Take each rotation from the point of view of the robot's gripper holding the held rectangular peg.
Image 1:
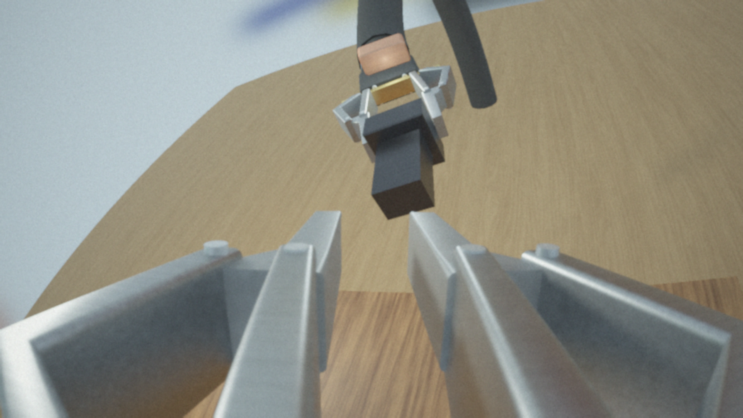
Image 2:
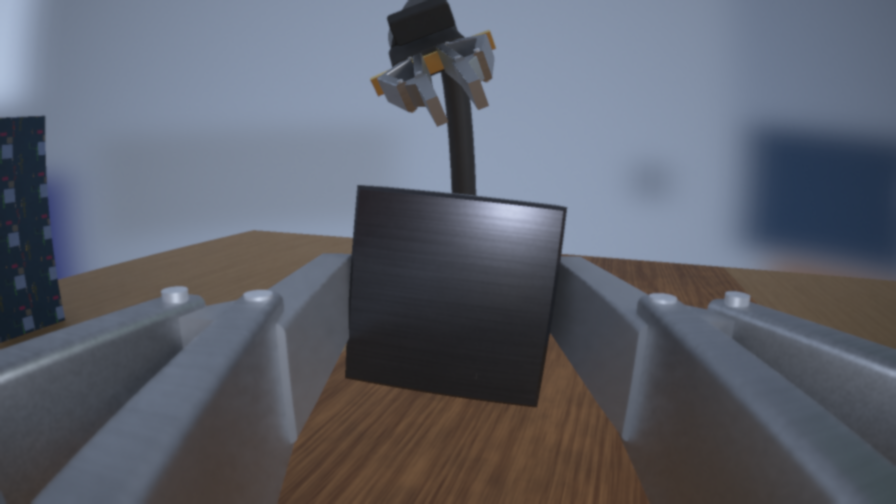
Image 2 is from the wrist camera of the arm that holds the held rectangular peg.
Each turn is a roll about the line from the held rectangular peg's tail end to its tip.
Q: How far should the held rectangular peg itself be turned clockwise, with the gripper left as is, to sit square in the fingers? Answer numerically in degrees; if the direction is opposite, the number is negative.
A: -5.0
